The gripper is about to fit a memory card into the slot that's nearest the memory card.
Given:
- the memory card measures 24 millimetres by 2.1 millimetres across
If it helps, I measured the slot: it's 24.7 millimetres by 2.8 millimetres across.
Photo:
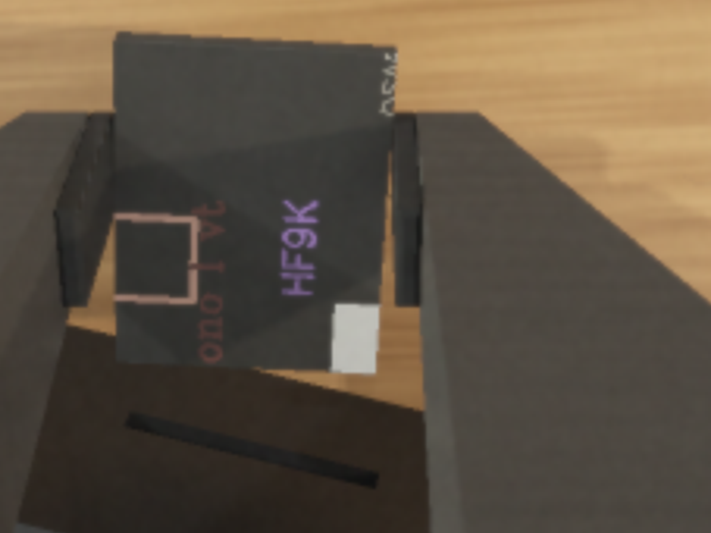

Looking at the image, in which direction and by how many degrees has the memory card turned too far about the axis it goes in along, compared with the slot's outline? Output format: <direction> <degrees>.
counterclockwise 8
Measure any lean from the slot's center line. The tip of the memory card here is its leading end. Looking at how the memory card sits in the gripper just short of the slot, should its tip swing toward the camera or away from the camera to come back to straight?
Its tip should swing 2° toward the camera.
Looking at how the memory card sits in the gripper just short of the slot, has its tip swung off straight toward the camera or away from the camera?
Its tip has swung 2° away from the camera.
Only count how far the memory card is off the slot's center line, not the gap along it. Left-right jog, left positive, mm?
-2 mm
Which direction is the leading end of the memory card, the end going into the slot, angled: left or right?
right
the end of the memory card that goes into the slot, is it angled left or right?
right
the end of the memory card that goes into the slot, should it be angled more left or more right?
left
